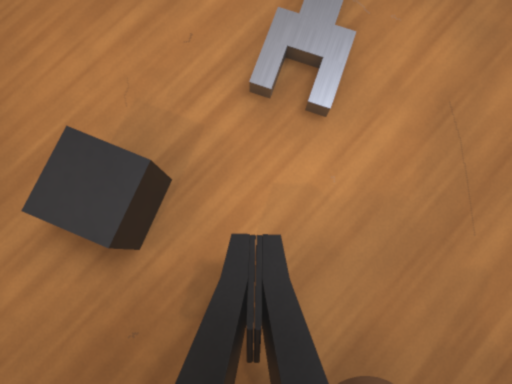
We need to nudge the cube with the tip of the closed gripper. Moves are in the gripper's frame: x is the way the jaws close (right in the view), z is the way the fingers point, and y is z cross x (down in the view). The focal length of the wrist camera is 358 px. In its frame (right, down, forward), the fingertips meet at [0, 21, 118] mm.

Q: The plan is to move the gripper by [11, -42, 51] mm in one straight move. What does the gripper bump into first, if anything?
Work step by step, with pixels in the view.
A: Path of the gripper's tip: [255, 255] to [291, 66]
Height above the table: 23 mm to 26 mm
Nothing is in the way.
Answer: Nothing

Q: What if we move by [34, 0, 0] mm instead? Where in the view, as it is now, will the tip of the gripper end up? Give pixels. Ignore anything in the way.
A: [360, 257]

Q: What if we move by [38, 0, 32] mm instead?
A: [353, 191]
